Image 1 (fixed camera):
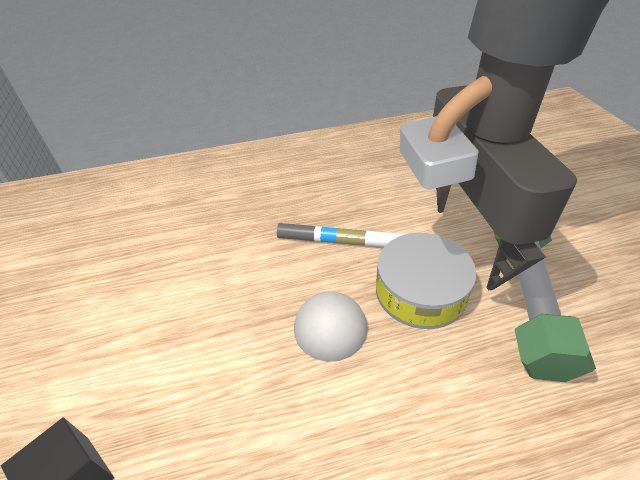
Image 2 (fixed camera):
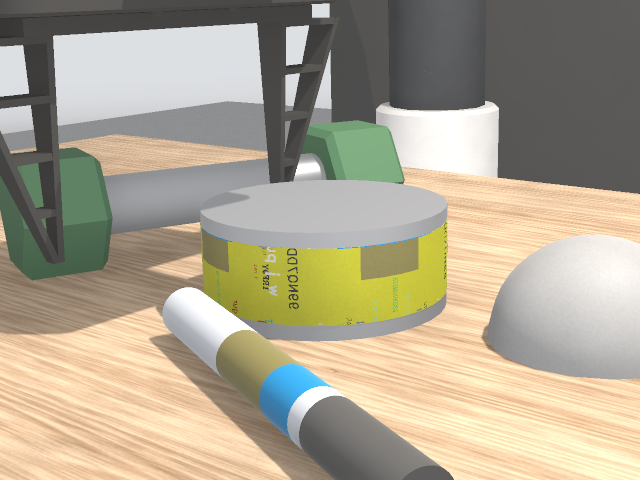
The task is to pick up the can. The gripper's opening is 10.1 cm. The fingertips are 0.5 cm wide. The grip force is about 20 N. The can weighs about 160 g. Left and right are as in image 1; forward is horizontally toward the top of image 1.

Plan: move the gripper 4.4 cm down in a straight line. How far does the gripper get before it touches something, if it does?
About 2.3 cm
